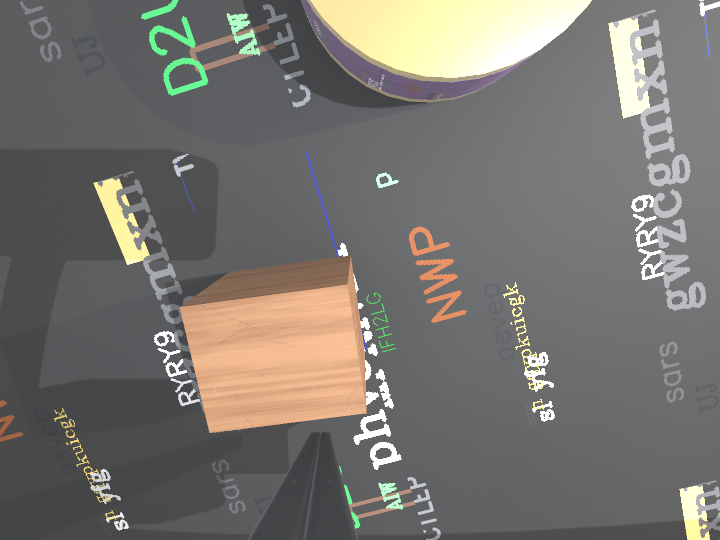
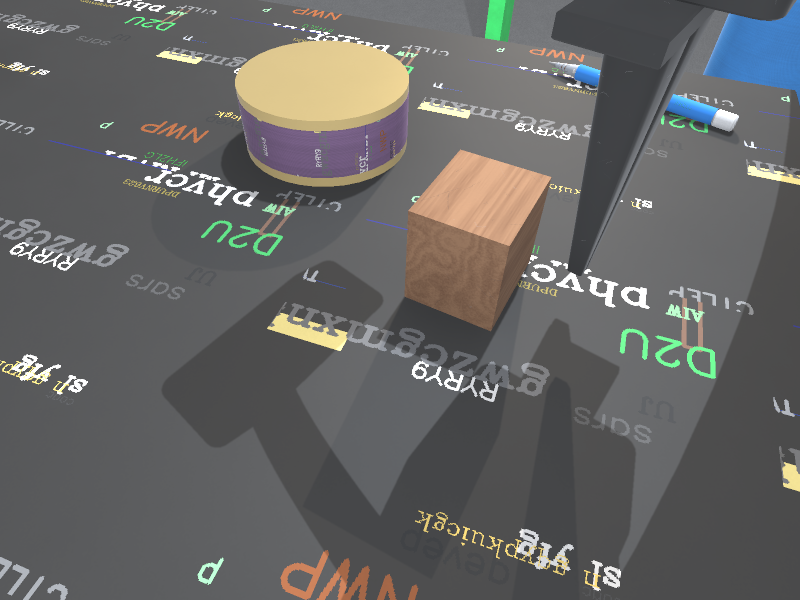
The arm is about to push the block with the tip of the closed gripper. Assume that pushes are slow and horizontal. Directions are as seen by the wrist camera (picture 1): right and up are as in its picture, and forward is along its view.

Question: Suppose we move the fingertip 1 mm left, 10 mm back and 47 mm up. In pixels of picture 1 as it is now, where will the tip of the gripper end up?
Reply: (315, 304)

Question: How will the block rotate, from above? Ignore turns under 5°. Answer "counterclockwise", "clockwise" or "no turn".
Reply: counterclockwise

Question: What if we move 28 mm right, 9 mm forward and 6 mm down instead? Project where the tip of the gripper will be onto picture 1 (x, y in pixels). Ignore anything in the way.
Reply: (400, 443)

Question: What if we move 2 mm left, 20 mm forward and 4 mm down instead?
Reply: (319, 426)

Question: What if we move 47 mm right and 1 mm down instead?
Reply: (457, 439)
